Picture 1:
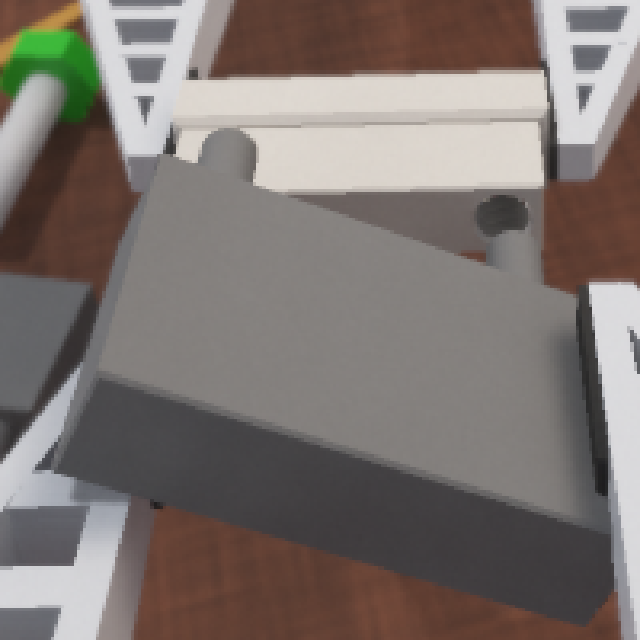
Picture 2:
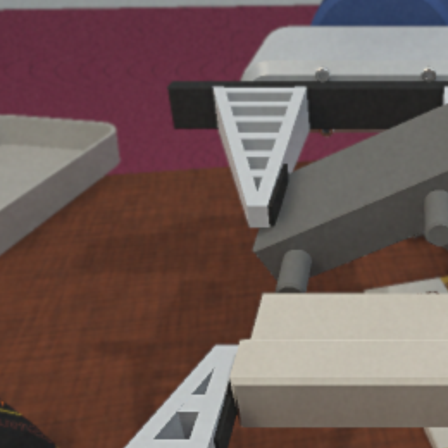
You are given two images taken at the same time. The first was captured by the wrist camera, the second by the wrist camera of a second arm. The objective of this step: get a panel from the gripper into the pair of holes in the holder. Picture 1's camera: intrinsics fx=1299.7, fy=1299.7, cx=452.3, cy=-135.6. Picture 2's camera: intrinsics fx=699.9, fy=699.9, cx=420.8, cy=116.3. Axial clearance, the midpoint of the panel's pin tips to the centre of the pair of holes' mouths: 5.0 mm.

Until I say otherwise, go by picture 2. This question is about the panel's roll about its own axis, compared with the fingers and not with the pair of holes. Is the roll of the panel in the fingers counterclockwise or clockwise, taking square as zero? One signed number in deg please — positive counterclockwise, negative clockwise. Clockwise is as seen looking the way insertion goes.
-27

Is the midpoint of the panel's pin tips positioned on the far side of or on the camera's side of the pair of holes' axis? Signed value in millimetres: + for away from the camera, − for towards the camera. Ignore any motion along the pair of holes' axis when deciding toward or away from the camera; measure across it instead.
-7.5

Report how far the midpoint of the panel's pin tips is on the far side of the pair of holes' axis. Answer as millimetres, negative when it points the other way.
-7.5

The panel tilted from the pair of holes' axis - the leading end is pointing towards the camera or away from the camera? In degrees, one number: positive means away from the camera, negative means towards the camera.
-1

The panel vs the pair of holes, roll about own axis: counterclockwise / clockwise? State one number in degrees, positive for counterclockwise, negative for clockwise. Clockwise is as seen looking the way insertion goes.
-27

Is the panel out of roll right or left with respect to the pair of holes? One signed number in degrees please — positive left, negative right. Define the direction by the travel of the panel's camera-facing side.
27
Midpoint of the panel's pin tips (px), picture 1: (375, 199)
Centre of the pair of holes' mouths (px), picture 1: (355, 223)
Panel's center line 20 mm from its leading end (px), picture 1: (367, 324)
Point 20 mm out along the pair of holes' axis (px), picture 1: (344, 342)
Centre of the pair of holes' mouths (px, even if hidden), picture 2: (377, 310)
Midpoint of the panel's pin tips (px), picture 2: (363, 266)
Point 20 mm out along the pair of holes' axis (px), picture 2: (381, 248)
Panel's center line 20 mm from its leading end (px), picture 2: (368, 210)
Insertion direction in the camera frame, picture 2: [0.00, 0.50, -0.86]
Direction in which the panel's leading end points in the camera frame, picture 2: [0.01, 0.49, -0.87]
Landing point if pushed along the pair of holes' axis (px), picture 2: (361, 283)
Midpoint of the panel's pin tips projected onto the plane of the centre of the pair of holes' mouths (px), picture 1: (377, 173)

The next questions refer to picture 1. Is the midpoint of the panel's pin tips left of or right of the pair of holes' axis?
Right

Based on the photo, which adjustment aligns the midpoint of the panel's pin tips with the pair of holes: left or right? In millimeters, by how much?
2.1 mm left

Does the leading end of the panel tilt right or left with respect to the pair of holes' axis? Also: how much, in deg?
1° left

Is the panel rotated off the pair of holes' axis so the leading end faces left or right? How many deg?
1° left
